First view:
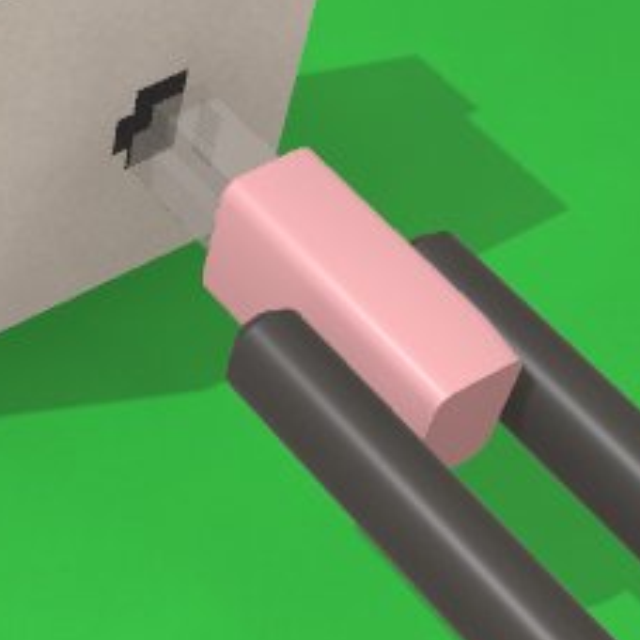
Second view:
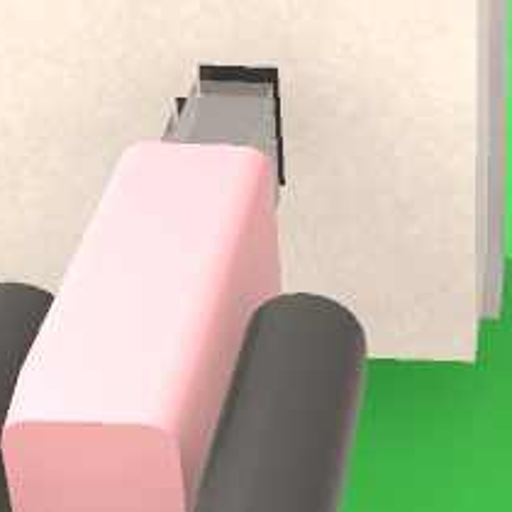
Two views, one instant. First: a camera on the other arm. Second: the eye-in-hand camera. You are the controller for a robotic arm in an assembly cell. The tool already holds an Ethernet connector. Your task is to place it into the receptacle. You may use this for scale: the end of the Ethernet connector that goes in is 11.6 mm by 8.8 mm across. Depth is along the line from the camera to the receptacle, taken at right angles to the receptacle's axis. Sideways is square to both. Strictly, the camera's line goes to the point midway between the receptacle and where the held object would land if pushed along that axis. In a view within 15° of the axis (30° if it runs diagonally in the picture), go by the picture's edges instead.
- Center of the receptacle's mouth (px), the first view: [155, 120]
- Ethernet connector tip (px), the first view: [169, 132]
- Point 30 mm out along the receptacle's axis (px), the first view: [324, 291]
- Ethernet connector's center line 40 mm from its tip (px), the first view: [404, 368]
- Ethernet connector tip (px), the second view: [238, 139]
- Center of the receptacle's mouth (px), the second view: [242, 126]
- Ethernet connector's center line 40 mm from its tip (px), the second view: [132, 429]
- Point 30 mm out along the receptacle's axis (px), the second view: [169, 323]
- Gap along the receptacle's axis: 0.0025 m
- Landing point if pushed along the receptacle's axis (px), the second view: [243, 125]
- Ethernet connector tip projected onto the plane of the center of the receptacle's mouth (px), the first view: [156, 119]
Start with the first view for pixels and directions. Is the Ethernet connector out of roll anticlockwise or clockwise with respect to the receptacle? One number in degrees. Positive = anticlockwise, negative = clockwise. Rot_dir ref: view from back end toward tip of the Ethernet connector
0
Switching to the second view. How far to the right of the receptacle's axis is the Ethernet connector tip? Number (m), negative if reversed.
0.0001
